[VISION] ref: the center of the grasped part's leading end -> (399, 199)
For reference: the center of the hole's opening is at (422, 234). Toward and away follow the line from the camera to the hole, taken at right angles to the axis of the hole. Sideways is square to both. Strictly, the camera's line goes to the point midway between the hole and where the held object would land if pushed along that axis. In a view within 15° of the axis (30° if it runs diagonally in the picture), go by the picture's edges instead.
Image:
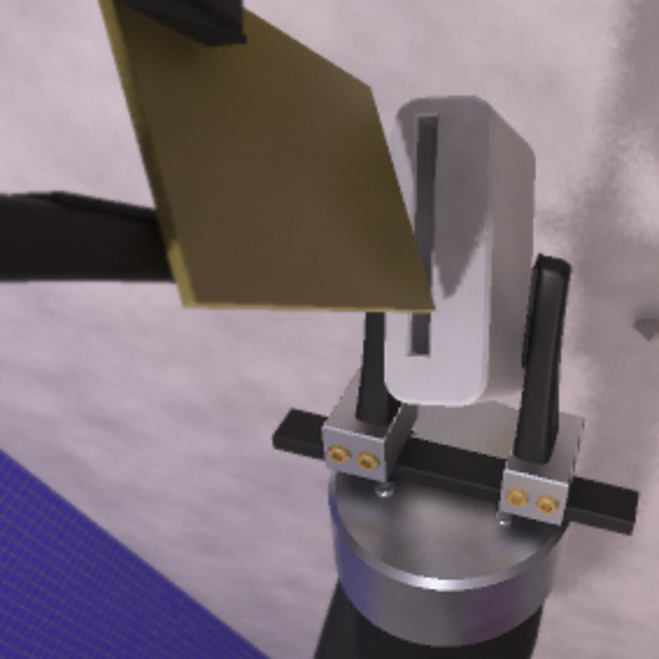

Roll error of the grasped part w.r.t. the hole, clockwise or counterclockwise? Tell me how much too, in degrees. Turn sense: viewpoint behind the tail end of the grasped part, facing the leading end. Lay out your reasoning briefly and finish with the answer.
Across its leading end, its midline runs from (366, 89) to (432, 311)
Matched to the hole, that would run from (401, 81) to (397, 316)
So it's rolled about 18° counterclockwise
Answer: 18° counterclockwise
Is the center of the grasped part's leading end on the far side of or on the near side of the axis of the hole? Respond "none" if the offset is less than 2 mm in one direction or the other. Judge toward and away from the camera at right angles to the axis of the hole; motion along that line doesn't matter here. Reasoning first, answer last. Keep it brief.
Leading end at (399, 199), hole at (422, 234)
Gap along the axis ≈ 6.1 mm
Pushed straight in, it lands at (411, 205)
Its miss has a component of 20.8 px to the far side
Scale that way ≈ 4.35 px/mm
Offset = 20.8 / 4.35 = 4.8 mm
Answer: Far side
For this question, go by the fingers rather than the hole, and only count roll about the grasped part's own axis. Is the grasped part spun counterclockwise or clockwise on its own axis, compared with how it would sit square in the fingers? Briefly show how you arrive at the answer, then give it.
Across its leading end, its midline runs from (366, 89) to (432, 311)
Square in the fingers, that would run from (398, 81) to (399, 316)
So it's rolled about 17° counterclockwise
Answer: Counterclockwise
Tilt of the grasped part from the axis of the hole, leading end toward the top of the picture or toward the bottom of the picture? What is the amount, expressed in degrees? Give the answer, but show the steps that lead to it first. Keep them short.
Leading end at (399, 199)
50 mm back along its center line: (245, 145)
If it were straight, that would be at (246, 130)
The difference has a component of 14.0 px toward the bottom of the picture
At about 7.09 px/mm, that's 14.0 / 7.09 = 2.0 mm
Its tail end leans asin(2.0 / 50) = 2° that way, so its leading end points toward the top of the picture
Answer: 2° up
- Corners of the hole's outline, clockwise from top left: (416, 116), (435, 115), (427, 353), (409, 353)
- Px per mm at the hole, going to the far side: 4.4
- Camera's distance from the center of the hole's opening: 16.5 cm
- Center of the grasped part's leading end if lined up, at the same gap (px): (410, 229)
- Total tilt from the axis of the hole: 2°
